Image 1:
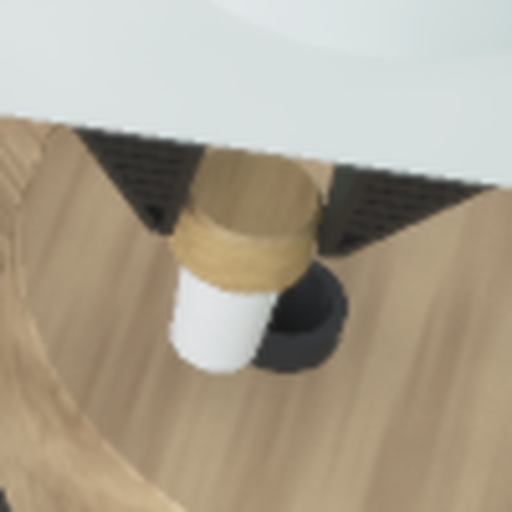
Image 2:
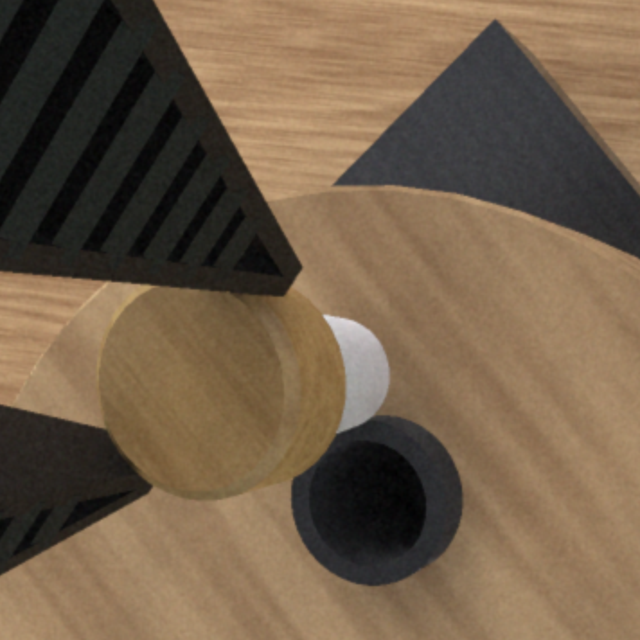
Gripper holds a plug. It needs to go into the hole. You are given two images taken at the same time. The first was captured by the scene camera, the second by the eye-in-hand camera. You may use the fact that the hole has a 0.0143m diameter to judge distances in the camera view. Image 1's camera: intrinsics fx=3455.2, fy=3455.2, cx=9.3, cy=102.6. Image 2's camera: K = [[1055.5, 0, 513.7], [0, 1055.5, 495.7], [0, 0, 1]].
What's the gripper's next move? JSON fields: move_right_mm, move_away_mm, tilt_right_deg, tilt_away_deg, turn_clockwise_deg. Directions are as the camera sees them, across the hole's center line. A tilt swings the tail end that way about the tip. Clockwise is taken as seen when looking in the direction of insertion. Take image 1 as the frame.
{"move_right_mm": 7.5, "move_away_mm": 12.7, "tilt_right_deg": 1, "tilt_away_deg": 0, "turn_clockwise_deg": 0}
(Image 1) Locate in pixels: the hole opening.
(283, 296)
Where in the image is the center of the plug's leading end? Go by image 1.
(214, 339)
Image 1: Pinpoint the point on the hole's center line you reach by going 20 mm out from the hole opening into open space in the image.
(313, 199)
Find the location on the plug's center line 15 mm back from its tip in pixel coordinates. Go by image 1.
(233, 265)
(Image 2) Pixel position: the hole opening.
(366, 503)
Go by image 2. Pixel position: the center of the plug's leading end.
(338, 373)
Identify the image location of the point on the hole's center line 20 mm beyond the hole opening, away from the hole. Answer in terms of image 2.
(279, 538)
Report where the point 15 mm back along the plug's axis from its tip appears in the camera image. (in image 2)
(272, 379)
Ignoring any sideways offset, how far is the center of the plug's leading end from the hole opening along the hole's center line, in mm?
1 mm
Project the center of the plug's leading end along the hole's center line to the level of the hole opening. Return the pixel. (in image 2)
(341, 373)
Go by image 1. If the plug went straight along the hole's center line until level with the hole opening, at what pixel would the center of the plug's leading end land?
(212, 343)
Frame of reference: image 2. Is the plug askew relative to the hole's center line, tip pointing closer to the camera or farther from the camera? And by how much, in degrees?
1° farther
